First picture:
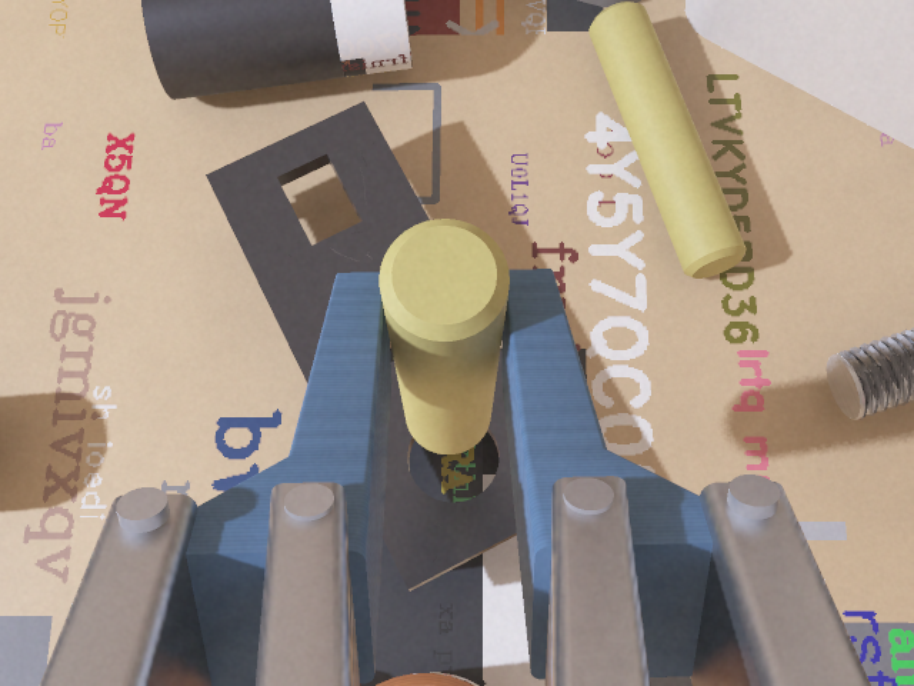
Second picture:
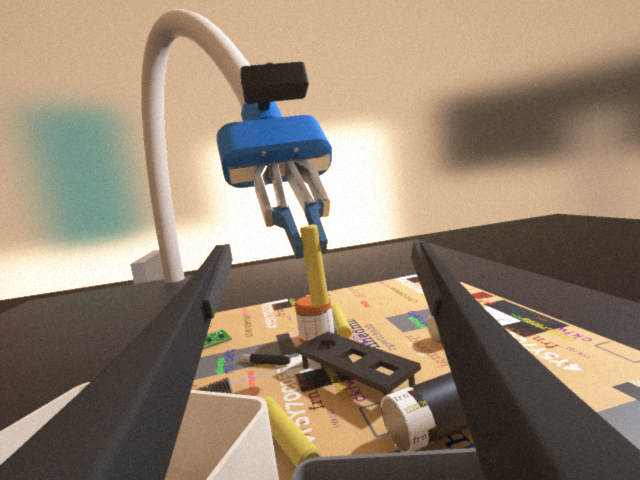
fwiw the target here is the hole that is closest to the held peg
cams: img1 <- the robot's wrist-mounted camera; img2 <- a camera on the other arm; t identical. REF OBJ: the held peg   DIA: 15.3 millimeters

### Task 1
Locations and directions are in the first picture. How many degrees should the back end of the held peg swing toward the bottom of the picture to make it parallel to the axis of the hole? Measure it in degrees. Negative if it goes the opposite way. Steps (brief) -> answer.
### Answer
Lower end at (448, 414)
50 mm back along its center line: (445, 330)
If it were straight, that would be at (435, 329)
The difference has a component of 0.4 px toward the bottom of the picture
At about 7.08 px/mm, that's 0.4 / 7.08 = 0.1 mm
Its back end leans asin(0.1 / 50) = 0° that way
=> 0
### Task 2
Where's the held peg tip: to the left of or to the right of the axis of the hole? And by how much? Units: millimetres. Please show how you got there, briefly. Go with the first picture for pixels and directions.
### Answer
Lower end at (448, 414), hole at (453, 456)
Gap along the axis ≈ 37.8 mm
Pushed straight in, it lands at (454, 454)
Its miss has a component of 0.8 px to the right
Scale that way ≈ 4.7 px/mm
Offset = 0.8 / 4.7 = 0.2 mm
=> 0.2 mm right
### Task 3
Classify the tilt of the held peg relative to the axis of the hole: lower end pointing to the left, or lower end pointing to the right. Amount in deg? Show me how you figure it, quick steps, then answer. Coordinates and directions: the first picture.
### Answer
Lower end at (448, 414)
50 mm back along its center line: (445, 330)
If it were straight, that would be at (435, 329)
The difference has a component of 10.1 px to the right
At about 7.42 px/mm, that's 10.1 / 7.42 = 1.4 mm
Its back end leans asin(1.4 / 50) = 2° that way, so its lower end points to the left
=> 2 degrees left
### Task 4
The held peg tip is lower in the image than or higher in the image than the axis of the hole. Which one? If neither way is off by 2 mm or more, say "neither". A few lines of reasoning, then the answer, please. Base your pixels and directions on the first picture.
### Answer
Lower end at (448, 414), hole at (453, 456)
Gap along the axis ≈ 37.8 mm
Pushed straight in, it lands at (454, 454)
Its miss has a component of 1.9 px toward the top of the picture
Scale that way ≈ 4.65 px/mm
Offset = 1.9 / 4.65 = 0.4 mm
=> neither
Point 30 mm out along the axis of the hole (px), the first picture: (448, 425)
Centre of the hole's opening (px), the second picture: (325, 344)
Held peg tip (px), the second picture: (320, 305)
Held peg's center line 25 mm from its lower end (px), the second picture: (316, 278)
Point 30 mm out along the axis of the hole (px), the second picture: (321, 313)
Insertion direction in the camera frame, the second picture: [0.12, 0.98, 0.15]
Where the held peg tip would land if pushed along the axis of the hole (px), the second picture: (325, 344)
